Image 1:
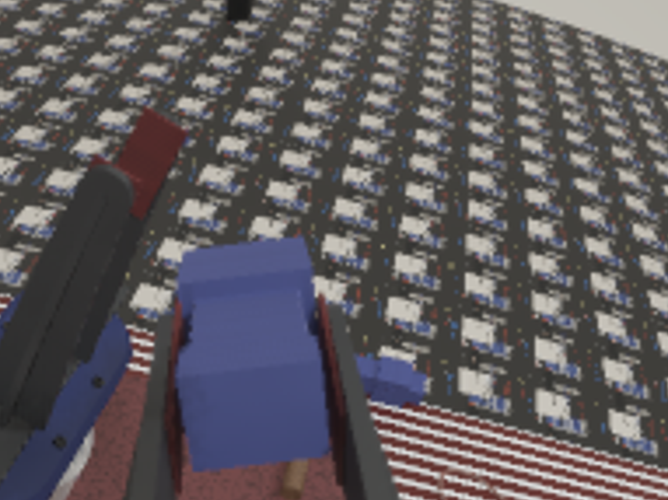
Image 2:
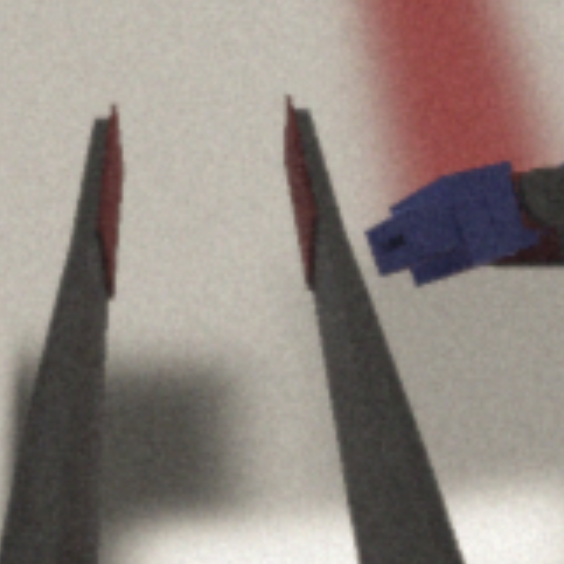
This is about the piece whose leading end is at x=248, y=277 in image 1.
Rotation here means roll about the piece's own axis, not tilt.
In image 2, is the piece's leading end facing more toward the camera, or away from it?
Toward
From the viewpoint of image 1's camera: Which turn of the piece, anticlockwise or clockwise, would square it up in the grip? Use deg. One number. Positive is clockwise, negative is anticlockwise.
5
